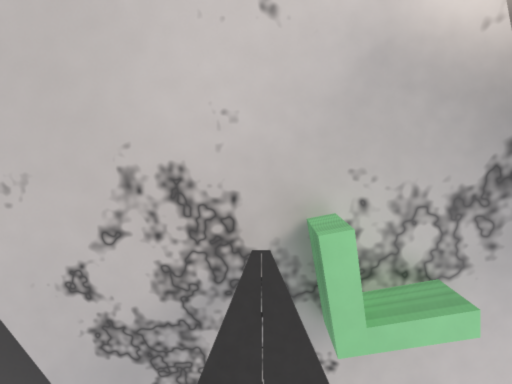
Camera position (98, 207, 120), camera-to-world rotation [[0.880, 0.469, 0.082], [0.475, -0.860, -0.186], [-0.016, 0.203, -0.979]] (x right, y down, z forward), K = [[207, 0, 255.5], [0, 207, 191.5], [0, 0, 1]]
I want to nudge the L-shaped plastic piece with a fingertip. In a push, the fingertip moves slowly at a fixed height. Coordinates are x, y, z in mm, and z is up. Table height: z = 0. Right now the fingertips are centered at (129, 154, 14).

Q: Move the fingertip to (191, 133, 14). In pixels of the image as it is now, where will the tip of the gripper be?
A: (335, 333)

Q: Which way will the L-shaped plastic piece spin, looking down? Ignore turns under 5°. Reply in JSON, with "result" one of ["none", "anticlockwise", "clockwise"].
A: {"result": "anticlockwise"}
